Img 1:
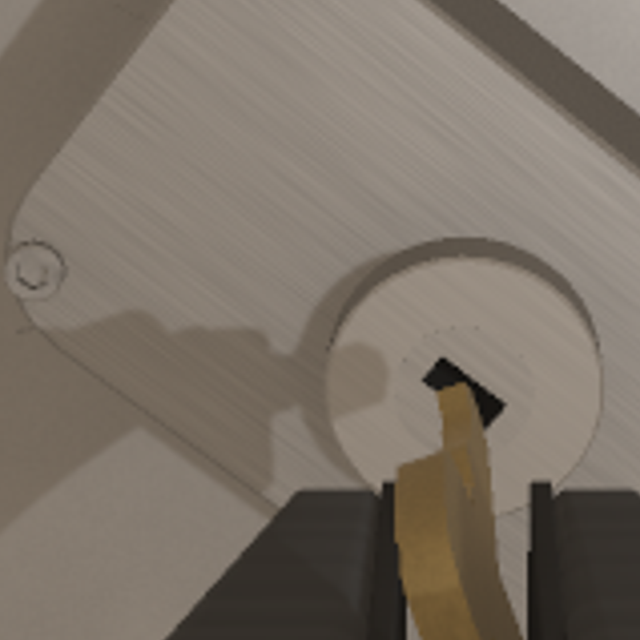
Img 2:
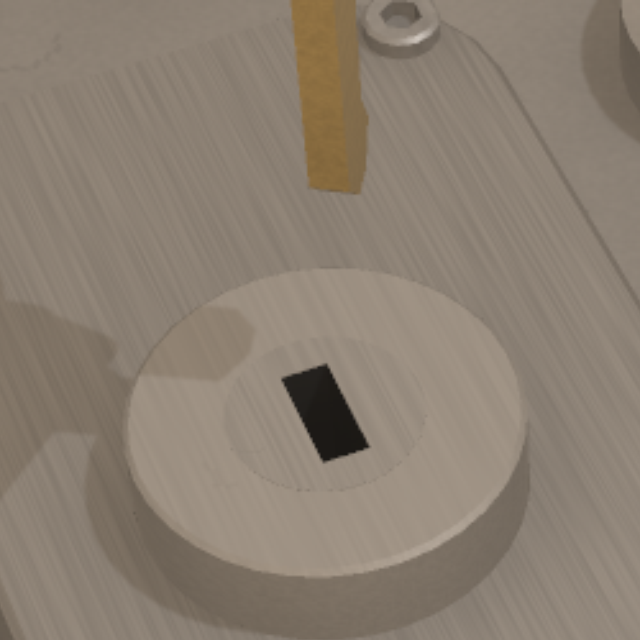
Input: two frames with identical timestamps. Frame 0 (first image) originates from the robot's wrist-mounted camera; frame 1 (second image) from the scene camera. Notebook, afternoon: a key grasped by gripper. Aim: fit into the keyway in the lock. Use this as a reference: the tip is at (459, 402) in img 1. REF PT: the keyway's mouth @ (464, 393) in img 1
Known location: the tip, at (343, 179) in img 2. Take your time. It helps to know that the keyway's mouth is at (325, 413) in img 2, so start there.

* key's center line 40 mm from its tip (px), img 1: (471, 617)
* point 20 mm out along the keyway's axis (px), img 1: (464, 472)
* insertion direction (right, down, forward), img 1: [0.00, -0.33, 0.94]
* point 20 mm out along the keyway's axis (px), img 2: (302, 197)
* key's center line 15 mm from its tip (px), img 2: (327, 5)
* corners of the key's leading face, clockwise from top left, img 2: (326, 164), (366, 169), (359, 194), (319, 190)
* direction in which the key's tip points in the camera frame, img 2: [-0.01, 0.57, 0.82]
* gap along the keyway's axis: 17 mm
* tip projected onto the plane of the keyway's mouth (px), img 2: (359, 358)
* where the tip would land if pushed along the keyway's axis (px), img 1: (460, 341)
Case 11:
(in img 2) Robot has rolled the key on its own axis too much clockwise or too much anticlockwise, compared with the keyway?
clockwise
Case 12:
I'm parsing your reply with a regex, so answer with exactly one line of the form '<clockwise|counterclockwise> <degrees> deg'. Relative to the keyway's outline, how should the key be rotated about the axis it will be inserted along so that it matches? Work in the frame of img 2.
counterclockwise 31.8 deg
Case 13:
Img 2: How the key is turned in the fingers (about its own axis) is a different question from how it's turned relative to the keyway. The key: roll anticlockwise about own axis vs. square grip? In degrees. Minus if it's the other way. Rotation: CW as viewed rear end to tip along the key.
19.3
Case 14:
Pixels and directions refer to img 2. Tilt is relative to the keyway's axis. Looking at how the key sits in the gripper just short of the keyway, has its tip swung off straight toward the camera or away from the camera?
Its tip has swung 2.1° away from the camera.
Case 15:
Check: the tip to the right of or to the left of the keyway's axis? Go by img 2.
right
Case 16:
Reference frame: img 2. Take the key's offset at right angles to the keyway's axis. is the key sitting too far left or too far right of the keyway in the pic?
too far right
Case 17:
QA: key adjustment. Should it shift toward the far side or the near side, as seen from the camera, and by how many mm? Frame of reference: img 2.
Near side, 4 mm
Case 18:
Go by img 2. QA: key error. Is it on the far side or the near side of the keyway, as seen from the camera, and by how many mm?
Far side, 4 mm
